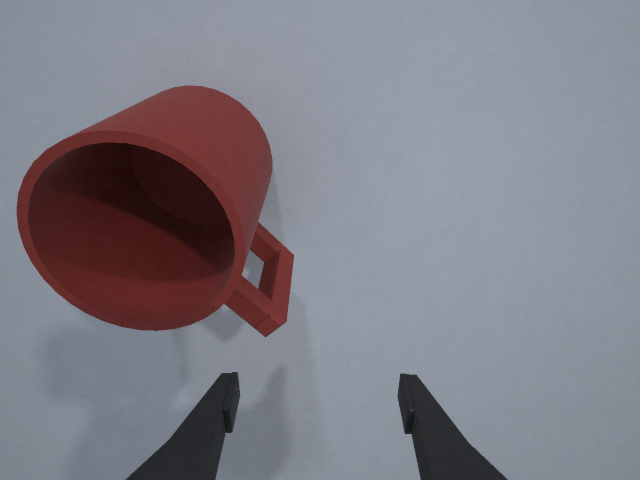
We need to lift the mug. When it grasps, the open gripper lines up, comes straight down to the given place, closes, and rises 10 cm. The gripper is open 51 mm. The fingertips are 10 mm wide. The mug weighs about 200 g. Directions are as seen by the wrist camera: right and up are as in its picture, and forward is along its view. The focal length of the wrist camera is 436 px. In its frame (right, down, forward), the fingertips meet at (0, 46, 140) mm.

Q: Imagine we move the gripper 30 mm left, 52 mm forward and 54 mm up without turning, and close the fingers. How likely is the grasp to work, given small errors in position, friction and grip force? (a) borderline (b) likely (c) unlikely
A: b
